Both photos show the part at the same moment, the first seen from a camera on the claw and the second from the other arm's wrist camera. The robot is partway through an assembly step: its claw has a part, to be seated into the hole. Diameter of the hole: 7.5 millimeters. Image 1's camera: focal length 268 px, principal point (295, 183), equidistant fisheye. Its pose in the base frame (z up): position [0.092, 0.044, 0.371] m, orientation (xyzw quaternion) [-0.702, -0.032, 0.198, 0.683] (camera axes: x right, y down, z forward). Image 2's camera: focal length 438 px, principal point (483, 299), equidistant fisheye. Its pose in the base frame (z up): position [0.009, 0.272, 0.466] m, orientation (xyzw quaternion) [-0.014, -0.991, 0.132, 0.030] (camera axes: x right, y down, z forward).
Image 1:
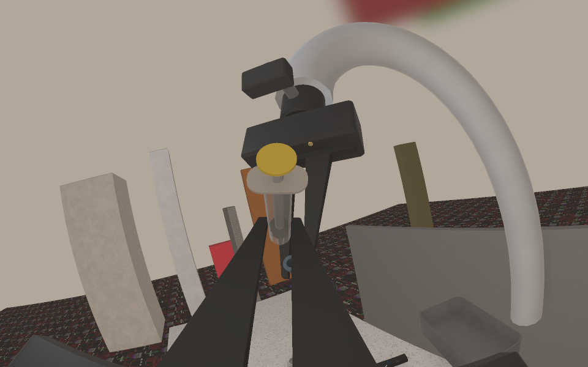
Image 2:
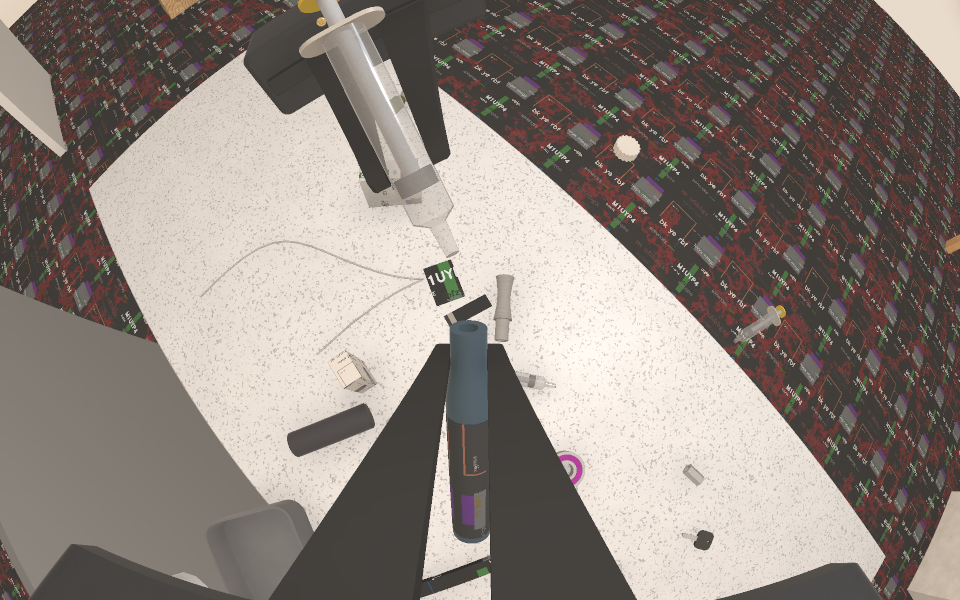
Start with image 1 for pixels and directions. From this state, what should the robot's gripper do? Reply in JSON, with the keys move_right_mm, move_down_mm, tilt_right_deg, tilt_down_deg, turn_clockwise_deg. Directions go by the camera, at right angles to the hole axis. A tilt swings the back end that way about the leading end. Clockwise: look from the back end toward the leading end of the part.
{"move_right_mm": -5.0, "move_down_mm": 6.7, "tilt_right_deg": -25, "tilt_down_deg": -1, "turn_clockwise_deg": 0}
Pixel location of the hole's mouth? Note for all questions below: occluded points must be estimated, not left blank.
(290, 263)
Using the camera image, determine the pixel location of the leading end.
(280, 242)
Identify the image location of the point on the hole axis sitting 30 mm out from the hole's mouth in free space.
(273, 251)
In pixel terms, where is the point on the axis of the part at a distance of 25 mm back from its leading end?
(279, 228)
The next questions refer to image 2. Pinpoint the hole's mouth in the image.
(468, 327)
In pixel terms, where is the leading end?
(452, 254)
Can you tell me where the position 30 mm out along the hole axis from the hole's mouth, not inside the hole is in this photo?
(467, 247)
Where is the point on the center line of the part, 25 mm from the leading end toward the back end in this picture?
(418, 185)
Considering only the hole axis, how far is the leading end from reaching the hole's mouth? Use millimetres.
29.4 mm
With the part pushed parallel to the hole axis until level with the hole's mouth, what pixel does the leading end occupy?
(454, 336)
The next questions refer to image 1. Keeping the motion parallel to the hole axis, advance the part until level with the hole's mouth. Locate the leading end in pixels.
(296, 254)
